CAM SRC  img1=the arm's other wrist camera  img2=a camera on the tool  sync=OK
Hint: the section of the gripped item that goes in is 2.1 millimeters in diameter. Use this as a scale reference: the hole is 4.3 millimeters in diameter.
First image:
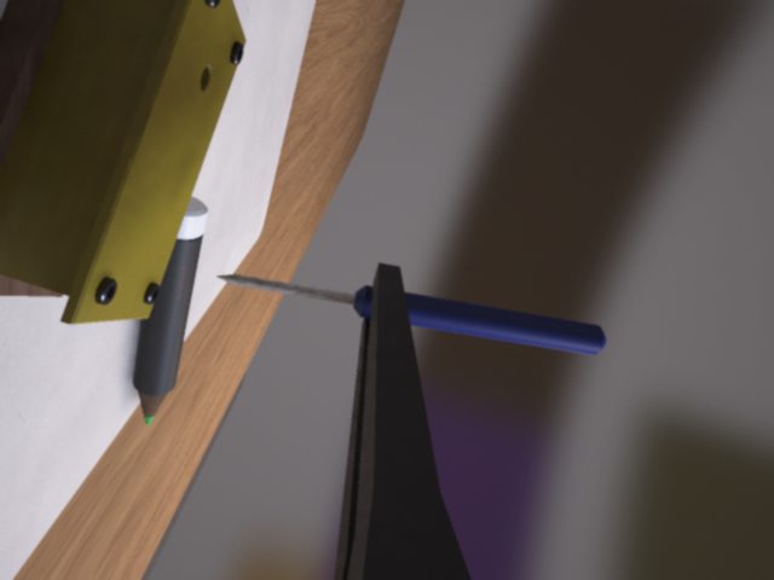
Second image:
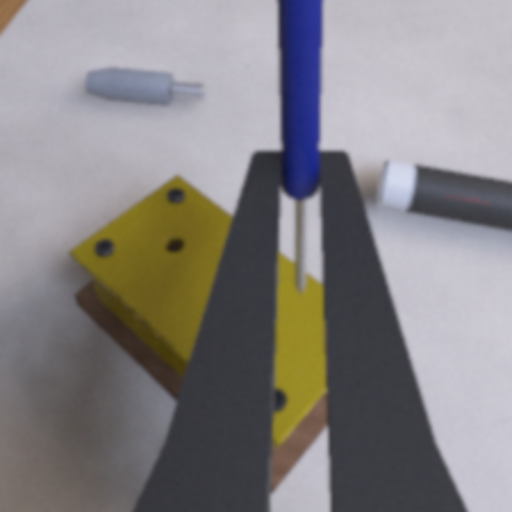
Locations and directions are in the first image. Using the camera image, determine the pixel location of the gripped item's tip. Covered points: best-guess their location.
(216, 276)
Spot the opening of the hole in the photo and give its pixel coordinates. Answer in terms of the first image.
(206, 78)
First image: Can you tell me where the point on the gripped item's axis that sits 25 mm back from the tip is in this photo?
(351, 299)
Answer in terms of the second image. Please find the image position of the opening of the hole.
(174, 244)
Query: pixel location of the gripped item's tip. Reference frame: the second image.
(300, 294)
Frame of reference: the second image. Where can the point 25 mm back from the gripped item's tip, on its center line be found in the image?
(300, 196)
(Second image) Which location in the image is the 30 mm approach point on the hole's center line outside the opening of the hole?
(165, 151)
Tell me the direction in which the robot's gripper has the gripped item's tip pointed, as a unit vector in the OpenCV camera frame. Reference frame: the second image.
[0.00, 0.79, 0.62]
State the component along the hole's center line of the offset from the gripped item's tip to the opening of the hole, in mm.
13
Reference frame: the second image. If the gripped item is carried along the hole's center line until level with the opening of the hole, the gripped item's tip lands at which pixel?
(295, 327)
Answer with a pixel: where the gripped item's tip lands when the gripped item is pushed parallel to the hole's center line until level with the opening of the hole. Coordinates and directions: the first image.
(149, 254)
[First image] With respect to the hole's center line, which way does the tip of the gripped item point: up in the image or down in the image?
down
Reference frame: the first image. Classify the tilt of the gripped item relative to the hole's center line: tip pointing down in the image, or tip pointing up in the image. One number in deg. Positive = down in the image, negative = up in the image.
8
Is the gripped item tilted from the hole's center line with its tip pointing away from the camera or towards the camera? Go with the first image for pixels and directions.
towards
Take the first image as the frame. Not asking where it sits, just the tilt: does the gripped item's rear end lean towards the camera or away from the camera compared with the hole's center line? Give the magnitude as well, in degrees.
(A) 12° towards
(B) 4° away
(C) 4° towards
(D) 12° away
B
